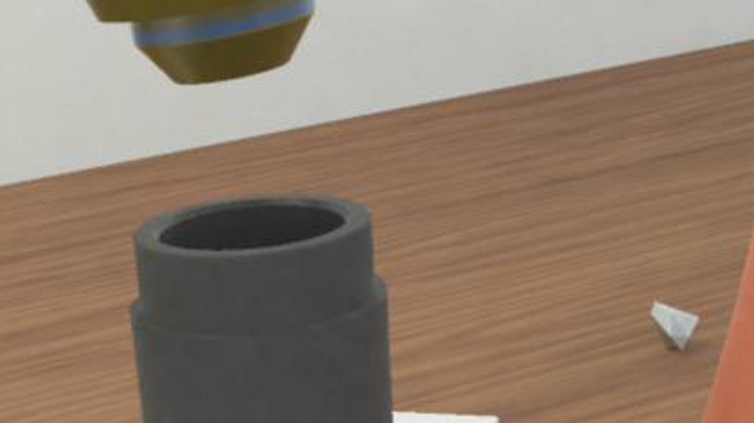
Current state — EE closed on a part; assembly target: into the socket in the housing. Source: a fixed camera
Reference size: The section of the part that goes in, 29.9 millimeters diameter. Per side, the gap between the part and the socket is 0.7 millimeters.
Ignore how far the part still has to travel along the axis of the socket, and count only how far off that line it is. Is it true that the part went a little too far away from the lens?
Yes
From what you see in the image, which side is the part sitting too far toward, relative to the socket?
The left
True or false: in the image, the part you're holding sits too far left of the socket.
True
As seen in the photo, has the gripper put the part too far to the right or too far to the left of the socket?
It has put it too far to the left.
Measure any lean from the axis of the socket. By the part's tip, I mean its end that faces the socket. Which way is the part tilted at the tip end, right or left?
Right
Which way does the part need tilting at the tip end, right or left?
Left
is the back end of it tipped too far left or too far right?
left
